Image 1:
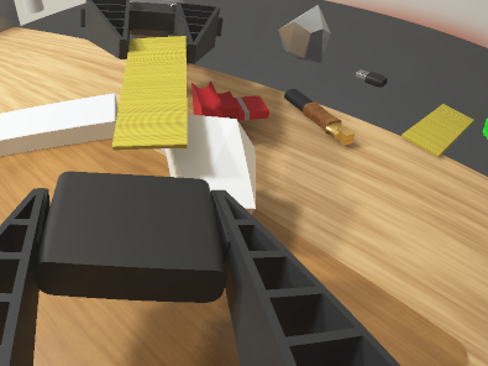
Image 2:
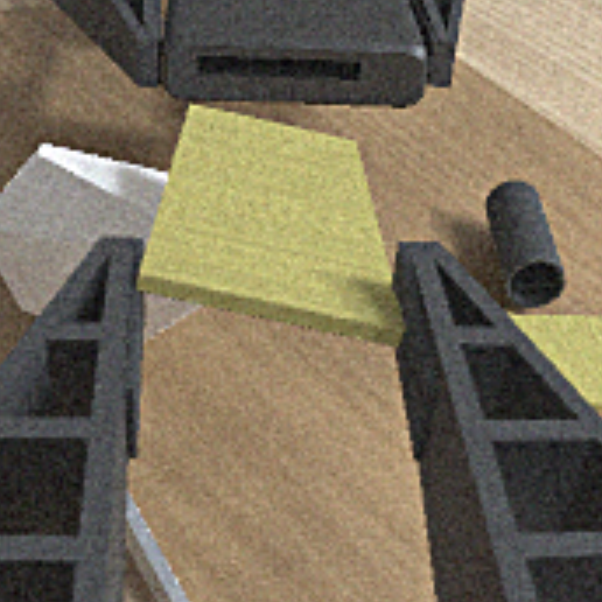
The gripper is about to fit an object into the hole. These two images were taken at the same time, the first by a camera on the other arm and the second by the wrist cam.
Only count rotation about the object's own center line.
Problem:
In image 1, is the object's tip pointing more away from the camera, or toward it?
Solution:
Toward

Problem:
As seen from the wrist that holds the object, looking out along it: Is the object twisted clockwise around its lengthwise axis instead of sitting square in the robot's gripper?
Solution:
Yes

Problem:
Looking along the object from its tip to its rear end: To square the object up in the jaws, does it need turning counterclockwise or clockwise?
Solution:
Clockwise

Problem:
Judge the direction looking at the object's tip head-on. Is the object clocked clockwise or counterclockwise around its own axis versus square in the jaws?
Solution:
Counterclockwise
